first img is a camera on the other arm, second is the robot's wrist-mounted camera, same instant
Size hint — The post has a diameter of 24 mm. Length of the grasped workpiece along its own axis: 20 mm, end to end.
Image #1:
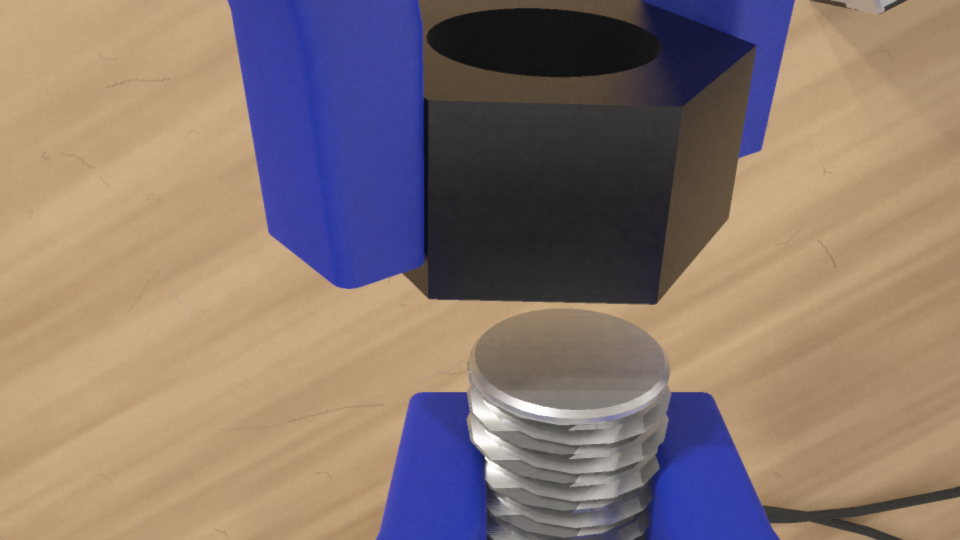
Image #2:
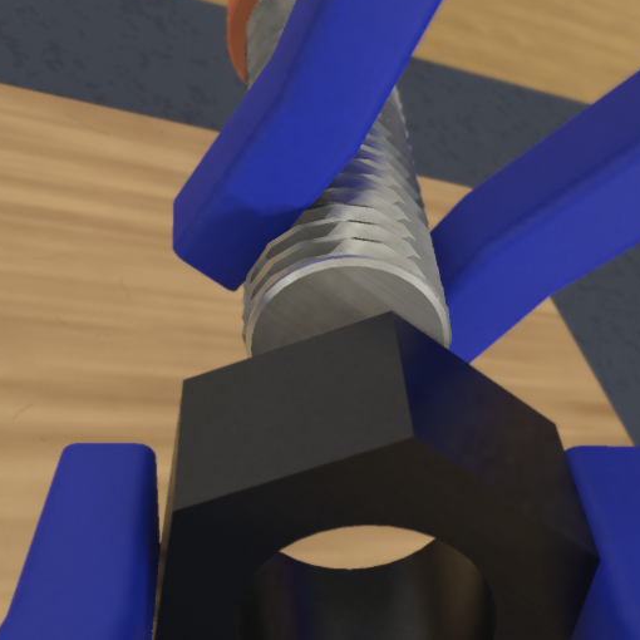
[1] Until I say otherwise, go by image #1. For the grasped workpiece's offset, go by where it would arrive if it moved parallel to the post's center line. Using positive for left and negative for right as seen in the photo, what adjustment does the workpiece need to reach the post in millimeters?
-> -5 mm
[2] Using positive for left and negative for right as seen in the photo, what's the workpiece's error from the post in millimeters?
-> +5 mm
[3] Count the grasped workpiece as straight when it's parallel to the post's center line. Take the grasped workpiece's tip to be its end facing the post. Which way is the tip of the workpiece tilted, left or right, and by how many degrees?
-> Left, 2 degrees
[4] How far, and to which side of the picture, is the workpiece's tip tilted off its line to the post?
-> 2° to the left
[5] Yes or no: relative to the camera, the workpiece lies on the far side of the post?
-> Yes
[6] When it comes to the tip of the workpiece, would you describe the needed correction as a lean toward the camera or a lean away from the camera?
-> Toward
